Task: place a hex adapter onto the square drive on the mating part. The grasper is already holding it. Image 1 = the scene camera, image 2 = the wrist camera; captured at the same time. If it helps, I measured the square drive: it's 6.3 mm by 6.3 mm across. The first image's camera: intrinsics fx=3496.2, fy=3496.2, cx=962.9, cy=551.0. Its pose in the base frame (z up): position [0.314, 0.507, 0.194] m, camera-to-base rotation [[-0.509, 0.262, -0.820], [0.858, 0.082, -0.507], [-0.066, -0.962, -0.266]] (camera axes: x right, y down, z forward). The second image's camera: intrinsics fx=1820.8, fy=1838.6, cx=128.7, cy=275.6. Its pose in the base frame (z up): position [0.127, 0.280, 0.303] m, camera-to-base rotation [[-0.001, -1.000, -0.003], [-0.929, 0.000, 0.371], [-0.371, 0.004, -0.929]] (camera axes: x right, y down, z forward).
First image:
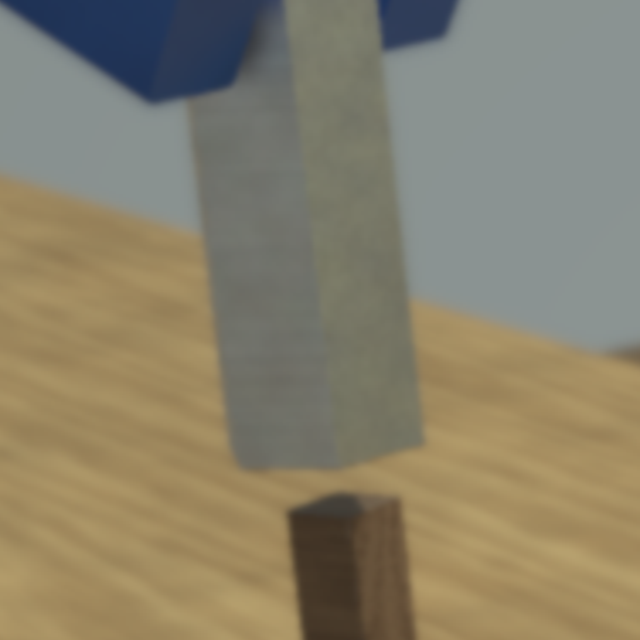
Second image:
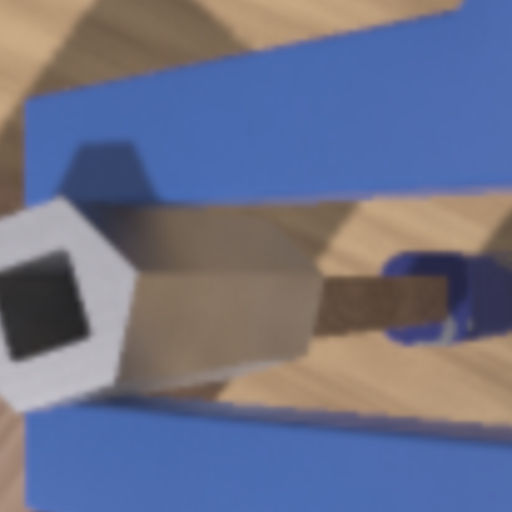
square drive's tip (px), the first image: (343, 504)
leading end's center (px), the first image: (326, 447)
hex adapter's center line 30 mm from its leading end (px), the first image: (279, 43)
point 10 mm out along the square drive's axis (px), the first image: (328, 373)
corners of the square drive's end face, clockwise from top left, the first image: (283, 511), (339, 490), (404, 496), (348, 518)
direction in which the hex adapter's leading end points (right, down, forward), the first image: [0.06, 0.96, 0.27]
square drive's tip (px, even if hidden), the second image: (265, 309)
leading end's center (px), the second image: (251, 298)
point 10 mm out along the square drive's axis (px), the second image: (233, 311)
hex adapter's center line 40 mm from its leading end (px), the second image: (87, 304)
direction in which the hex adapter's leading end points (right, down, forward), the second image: [0.37, 0.00, 0.93]
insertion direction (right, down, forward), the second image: [0.37, 0.00, 0.93]
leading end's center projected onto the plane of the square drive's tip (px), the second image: (265, 297)
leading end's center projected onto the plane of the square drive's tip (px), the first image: (333, 507)
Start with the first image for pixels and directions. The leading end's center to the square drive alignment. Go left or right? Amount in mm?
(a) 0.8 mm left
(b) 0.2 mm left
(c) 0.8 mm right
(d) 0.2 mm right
c
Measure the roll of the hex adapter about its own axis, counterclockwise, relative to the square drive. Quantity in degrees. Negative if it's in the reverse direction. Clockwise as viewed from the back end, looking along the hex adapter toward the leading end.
17.3
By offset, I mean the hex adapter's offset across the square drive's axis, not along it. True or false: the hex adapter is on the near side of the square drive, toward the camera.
True
